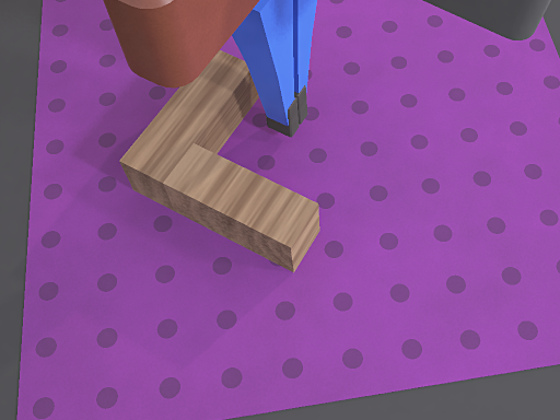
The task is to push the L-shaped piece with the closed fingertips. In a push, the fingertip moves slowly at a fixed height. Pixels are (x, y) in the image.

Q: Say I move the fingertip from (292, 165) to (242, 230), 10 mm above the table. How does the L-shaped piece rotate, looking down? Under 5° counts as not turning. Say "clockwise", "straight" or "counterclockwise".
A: clockwise
